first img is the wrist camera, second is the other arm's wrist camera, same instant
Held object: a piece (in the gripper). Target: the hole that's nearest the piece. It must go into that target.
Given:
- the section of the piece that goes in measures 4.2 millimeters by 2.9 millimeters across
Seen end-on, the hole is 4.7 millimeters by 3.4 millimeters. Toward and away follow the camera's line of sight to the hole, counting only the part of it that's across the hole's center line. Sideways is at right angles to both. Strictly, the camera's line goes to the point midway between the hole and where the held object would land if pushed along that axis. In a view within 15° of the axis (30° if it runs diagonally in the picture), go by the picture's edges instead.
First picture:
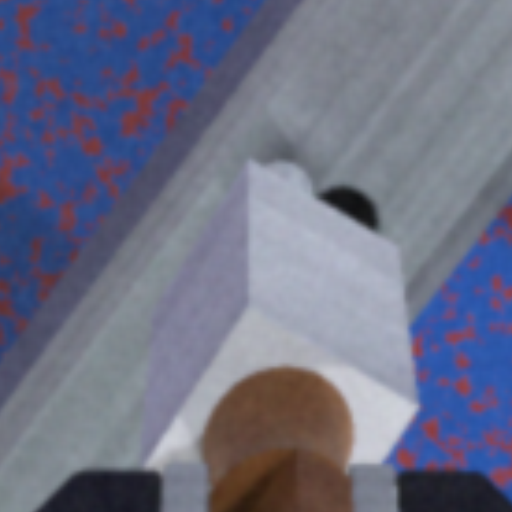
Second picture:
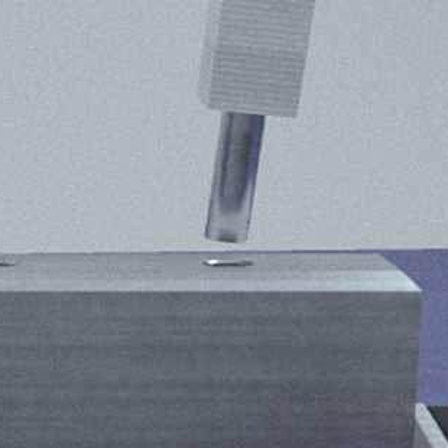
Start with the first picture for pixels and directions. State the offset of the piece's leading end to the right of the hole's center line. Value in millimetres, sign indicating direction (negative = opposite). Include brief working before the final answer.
Tip at (274, 200), hole at (335, 232)
Gap along the axis ≈ 1.8 mm
Pushed straight in, it lands at (279, 188)
Its miss has a component of 68.5 px to the left
Scale that way ≈ 20.26 px/mm
Offset = 68.5 / 20.26 = 3.4 mm
=> -3.4
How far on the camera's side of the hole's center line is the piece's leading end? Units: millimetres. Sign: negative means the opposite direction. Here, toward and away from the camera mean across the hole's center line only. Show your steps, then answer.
The first picture: tip at (274, 200), hole at (335, 232)
The second picture: tip at (225, 239), hole at (227, 263)
Let g be the gap along the axis, d the offset away from the first picture's camera, and s the offset to the right in the first picture
s ≈ -3.4 mm
In the first picture it looks -0.4 mm out along the axis: 0.34 g + 0.94 d + 0.03 s = -0.4
In the second picture it looks 2.4 mm out along the axis: 0.99 g - 0.05 d - 0.15 s = 2.4
Solving: g = 1.9 mm, d = -1.0 mm
=> 1.0
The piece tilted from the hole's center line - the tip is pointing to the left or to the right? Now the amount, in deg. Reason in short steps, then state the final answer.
Tip at (274, 200)
30 mm back along its center line: (277, 402)
If it were straight, that would be at (172, 423)
The difference has a component of 88.1 px to the right
At about 24.42 px/mm, that's 88.1 / 24.42 = 3.6 mm
Its rear end leans asin(3.6 / 30) = 7° that way, so its tip points to the left
=> Left, 7°
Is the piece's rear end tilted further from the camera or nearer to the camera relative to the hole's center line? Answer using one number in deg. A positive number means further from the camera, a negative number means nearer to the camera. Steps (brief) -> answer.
Tip at (274, 200)
30 mm back along its center line: (277, 402)
If it were straight, that would be at (172, 423)
The difference has a component of 57.4 px nearer to the camera
At about 22.47 px/mm, that's 57.4 / 22.47 = 2.6 mm
Its rear end leans asin(2.6 / 30) = 5° that way, so its tip points further from the camera
=> -5
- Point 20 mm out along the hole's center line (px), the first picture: (279, 374)
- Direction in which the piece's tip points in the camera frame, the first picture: [0.01, -0.32, 0.95]
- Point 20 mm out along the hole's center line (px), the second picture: (232, 48)
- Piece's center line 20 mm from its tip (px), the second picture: (256, 30)
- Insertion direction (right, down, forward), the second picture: [0.00, 0.97, 0.23]
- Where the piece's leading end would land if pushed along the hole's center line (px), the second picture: (225, 257)
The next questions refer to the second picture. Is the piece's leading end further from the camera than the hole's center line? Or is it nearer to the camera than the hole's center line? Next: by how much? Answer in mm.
Further, 3.5 mm
